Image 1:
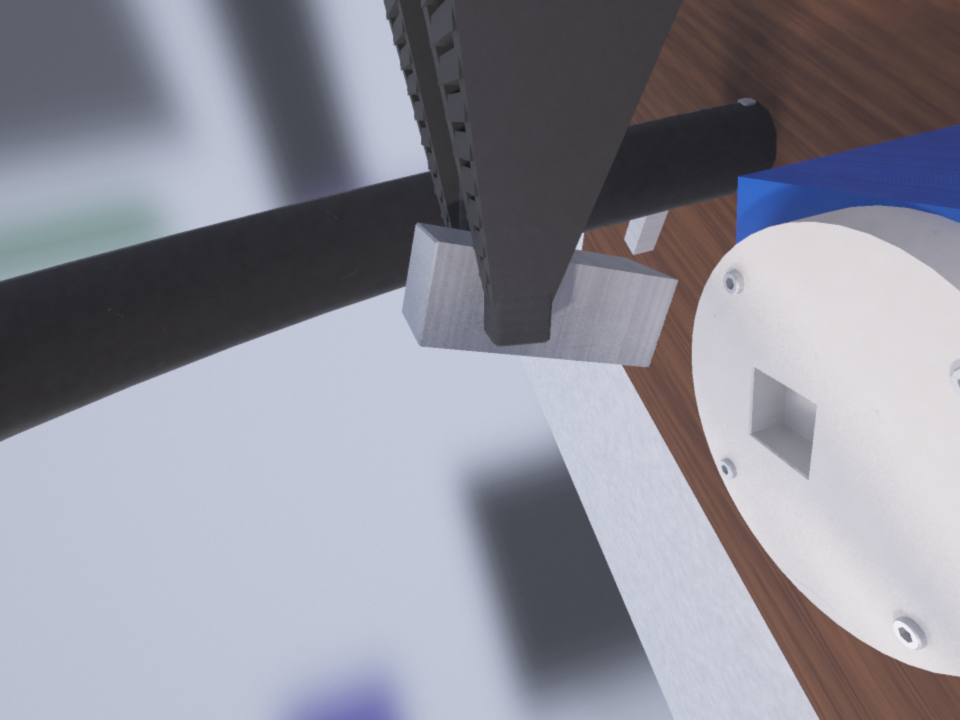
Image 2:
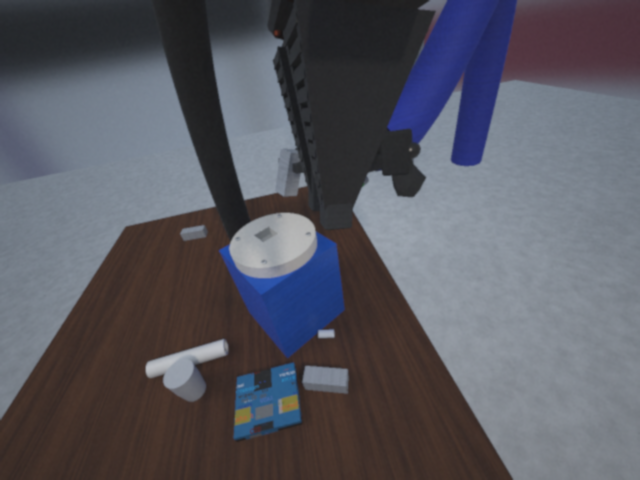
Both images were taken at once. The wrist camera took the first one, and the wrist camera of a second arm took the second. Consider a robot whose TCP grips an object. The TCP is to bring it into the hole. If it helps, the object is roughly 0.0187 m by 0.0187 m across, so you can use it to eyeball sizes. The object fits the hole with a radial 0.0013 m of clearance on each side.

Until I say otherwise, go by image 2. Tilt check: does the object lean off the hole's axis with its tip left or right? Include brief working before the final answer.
Tip at (285, 193)
30 mm back along its center line: (289, 168)
If it were straight, that would be at (280, 169)
The difference has a component of 10.0 px right
At about 0.89 px/mm, that's 10.0 / 0.89 = 11.2 mm
Its back end leans asin(11.2 / 30) = 22° that way, so its tip points left
=> Left

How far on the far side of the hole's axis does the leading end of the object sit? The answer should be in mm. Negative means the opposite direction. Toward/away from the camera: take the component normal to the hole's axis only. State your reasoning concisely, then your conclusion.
Image 2: tip at (285, 193), hole at (266, 234)
Image 1: tip at (639, 310), hole at (779, 420)
Let g be the gap along the axis, d the offset away from image 2's camera, and s the offset to the right in image 2
s ≈ 35.6 mm
In image 2 it looks 38.6 mm out along the axis: 0.83 g + 0.56 d - 0.04 s = 38.6
In image 1 it looks -30.5 mm across the axis (down is positive): -0.92 d - 0.4 s = -30.5
Solving: g = 36.3 mm, d = 17.7 mm
=> 17.7

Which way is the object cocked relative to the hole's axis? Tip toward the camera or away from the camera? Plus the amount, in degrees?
Toward, 7 degrees
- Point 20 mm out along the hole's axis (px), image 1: (708, 442)
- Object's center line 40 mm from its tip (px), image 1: (464, 287)
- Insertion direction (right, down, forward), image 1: [0.96, -0.26, 0.13]
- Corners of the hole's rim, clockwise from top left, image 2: (254, 234), (268, 226), (278, 233), (263, 242)
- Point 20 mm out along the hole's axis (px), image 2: (261, 220)
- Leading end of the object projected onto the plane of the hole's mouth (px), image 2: (292, 218)
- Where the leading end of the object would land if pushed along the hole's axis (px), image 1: (787, 271)

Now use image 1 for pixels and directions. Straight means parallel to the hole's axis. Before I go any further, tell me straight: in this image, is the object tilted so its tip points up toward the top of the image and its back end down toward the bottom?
No

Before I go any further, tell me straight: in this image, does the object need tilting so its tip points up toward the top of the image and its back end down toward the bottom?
Yes
